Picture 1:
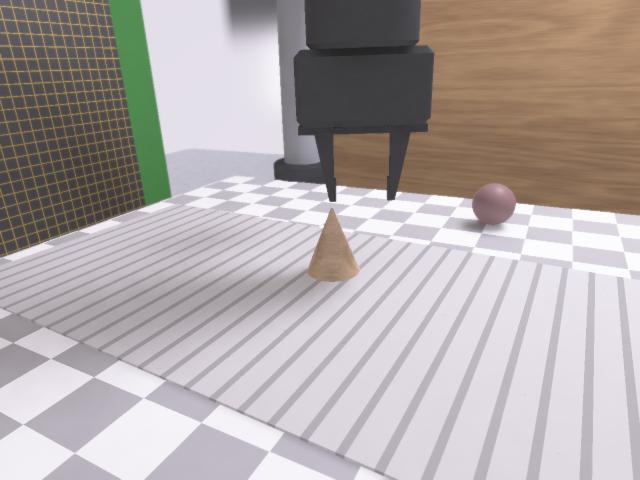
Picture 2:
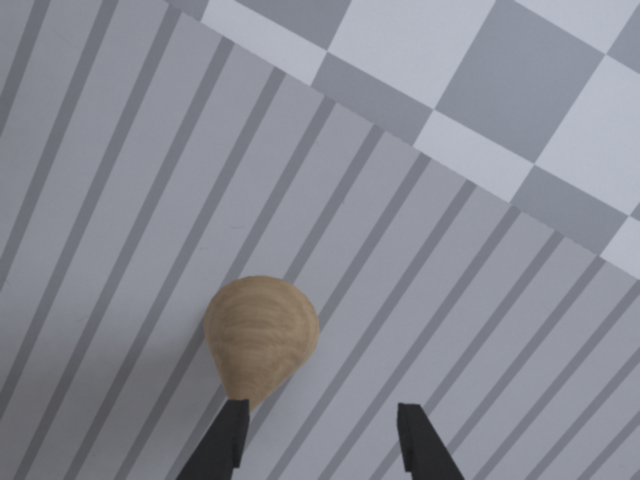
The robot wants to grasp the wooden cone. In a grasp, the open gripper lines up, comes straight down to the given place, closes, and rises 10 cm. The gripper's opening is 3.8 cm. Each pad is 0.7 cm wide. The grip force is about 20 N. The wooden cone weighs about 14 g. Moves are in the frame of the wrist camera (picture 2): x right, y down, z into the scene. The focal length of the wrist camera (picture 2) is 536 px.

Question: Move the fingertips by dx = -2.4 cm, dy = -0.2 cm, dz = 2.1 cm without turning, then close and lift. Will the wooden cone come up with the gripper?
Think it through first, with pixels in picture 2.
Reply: Open fingertips: [179, 382] and [306, 385]
Their height above the table: 3.5 cm
Way in: clear.
The fingers overlap it by 1.6 cm from their tips.
Width at the pads: 1.3 cm
Once gripped, the pads press on it about 20° from head-on.
Weight: about 14 g
Center of mass: [256, 348], 0.1 cm horizontally from the middle of where it's gripped
The pads can hold that.
Answer: Yes

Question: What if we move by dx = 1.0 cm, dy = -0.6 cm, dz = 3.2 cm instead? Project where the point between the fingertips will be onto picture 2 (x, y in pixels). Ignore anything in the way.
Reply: [354, 361]

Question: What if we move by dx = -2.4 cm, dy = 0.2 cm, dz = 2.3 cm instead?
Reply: [243, 394]

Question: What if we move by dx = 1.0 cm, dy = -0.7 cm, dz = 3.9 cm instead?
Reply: [351, 352]
